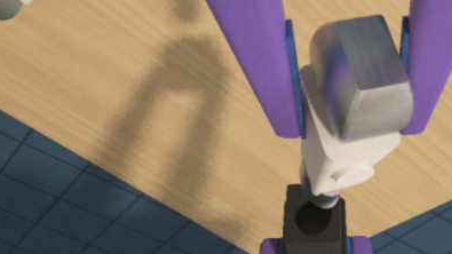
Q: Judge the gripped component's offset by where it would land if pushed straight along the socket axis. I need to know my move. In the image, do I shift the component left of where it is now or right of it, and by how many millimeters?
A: Left of it, 2.6 mm
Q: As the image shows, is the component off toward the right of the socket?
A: Yes
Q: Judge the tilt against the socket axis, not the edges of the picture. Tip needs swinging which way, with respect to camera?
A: Toward the camera.
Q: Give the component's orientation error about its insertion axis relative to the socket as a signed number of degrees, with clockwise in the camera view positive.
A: -19°
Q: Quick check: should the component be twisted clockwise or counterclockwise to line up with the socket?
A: clockwise
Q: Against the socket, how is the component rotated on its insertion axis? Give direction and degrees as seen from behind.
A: Anticlockwise 19°
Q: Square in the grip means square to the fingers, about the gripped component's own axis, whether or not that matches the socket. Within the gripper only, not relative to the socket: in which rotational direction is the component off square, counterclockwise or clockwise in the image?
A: Counterclockwise
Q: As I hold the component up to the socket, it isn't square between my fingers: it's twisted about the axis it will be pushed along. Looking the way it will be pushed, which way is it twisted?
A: Counterclockwise
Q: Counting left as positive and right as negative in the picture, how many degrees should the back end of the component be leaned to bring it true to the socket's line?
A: 11°
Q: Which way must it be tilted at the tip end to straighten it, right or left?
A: right
